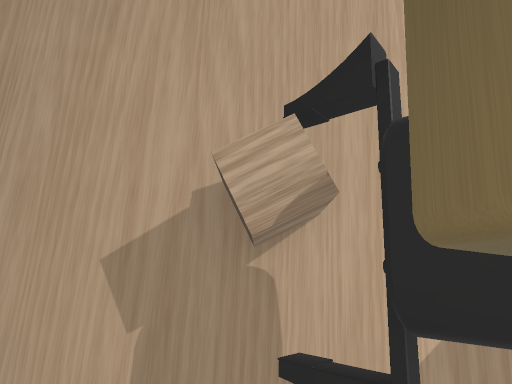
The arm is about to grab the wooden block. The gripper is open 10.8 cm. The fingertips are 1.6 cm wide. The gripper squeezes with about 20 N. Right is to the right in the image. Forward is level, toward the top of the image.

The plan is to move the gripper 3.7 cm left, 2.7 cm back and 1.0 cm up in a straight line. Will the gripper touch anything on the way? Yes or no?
Yes
